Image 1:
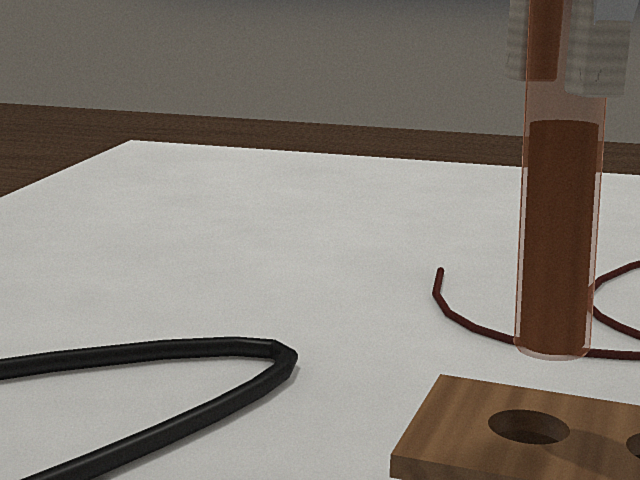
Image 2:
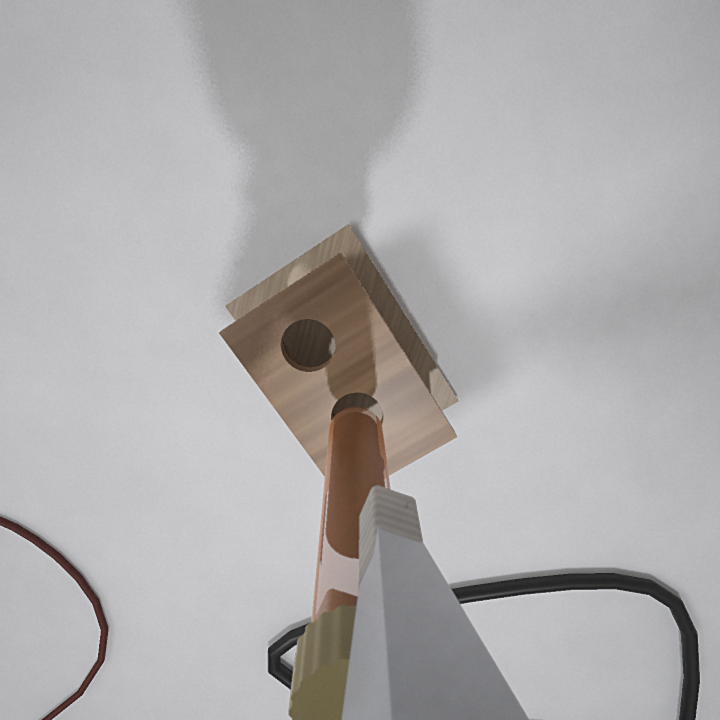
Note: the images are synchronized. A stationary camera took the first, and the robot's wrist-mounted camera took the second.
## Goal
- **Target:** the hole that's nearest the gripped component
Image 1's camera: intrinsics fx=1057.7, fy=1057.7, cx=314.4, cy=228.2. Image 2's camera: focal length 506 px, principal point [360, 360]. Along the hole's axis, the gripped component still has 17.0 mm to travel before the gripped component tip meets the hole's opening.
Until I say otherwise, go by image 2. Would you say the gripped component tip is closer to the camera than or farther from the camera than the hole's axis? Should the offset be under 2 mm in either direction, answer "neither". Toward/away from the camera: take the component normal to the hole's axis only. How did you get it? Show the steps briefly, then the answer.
Image 2: tip at [355, 430], hole at [357, 417]
Image 1: tip at [551, 349], hole at [528, 426]
Let g be the gap along the axis, d the offset away from image 2's camera, and s the offset to the right in image 2
s ≈ -0.3 mm
In image 2 it looks 3.4 mm out along the axis: 0.39 g + 0.92 d = 3.4
In image 1 it looks 14.7 mm out along the axis: 0.91 g + 0.26 d - 0.32 s = 14.7
Solving: g = 17.1 mm, d = -3.5 mm
Answer: Closer

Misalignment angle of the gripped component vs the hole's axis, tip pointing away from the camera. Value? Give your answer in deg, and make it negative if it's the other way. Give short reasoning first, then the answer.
If it were straight, the gripped component would be seen about 24° from end-on
It's seen about 26° from end-on
Its rear end leans 26 - 24 = 2° farther from the camera, so its tip points closer to the camera
Answer: -2

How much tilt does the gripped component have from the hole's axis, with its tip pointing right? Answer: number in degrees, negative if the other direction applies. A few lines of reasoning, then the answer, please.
Tip at [355, 430]
50 mm back along its center line: [358, 560]
If it were straight, that would be at [353, 552]
The difference has a component of 5.3 px right
At about 5.88 px/mm, that's 5.3 / 5.88 = 0.9 mm
Its rear end leans asin(0.9 / 50) = 1° that way, so its tip points left
Answer: -1

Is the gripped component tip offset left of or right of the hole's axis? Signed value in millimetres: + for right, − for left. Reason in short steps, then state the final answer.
Tip at [355, 430], hole at [357, 417]
Gap along the axis ≈ 17.0 mm
Pushed straight in, it lands at [356, 406]
Its miss has a component of 1.1 px left
Scale that way ≈ 3.36 px/mm
Offset = 1.1 / 3.36 = 0.3 mm
Answer: -0.3

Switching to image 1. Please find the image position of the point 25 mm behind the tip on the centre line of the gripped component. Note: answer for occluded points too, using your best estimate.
[558, 219]

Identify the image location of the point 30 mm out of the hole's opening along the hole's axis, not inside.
[542, 278]

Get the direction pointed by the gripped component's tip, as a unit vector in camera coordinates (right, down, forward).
[0.00, 0.97, 0.24]

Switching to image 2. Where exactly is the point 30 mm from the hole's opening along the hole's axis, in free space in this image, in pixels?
[356, 465]

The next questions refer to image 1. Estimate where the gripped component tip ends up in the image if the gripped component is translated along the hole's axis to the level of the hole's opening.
[543, 432]
